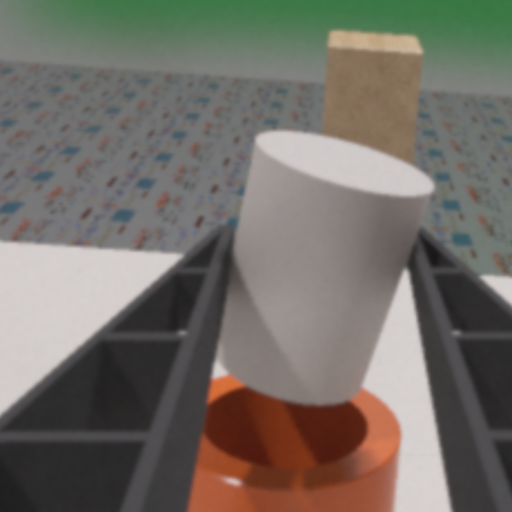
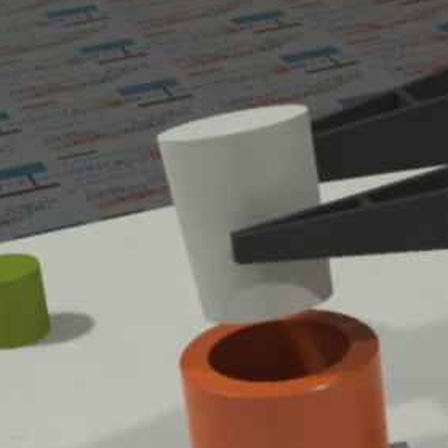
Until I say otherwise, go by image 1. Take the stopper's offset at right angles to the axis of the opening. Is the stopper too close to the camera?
No.
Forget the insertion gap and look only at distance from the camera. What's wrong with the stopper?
Too far from the camera.
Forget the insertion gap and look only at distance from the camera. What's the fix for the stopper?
Move it toward the camera.
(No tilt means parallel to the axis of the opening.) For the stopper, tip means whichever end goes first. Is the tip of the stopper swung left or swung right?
It's swung left.
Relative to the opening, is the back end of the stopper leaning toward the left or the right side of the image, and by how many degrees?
Toward the right side, 11 degrees
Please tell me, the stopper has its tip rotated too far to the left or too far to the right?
Too far to the left.
